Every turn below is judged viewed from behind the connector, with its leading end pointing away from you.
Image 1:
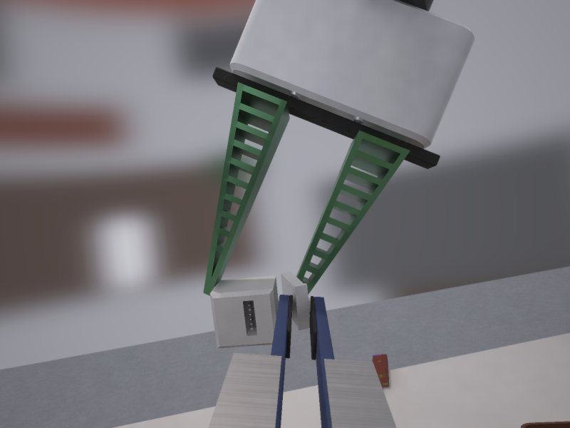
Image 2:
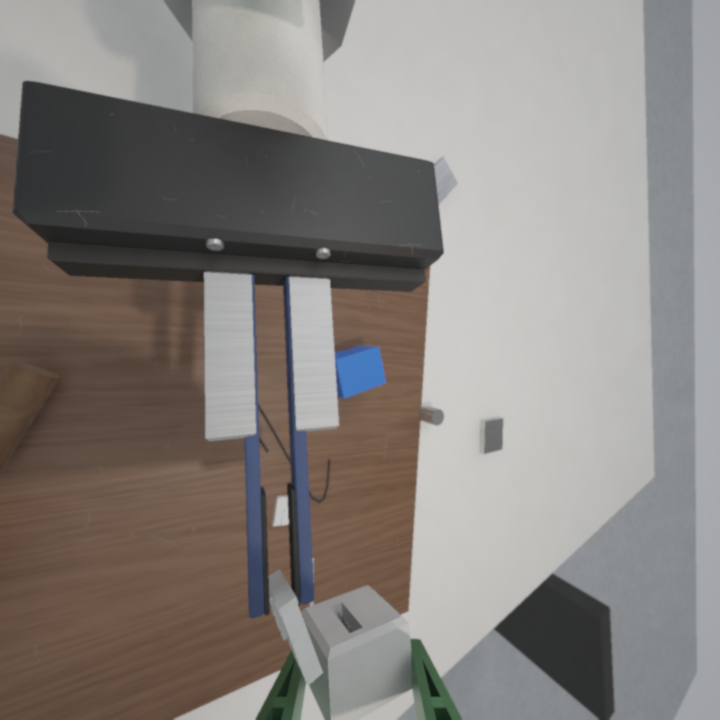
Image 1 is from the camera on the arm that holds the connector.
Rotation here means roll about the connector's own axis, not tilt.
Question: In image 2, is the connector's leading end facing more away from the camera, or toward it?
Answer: Away
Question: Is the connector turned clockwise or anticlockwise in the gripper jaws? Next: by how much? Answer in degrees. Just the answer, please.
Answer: Anticlockwise, 8°
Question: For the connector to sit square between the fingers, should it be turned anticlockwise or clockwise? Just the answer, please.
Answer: Clockwise
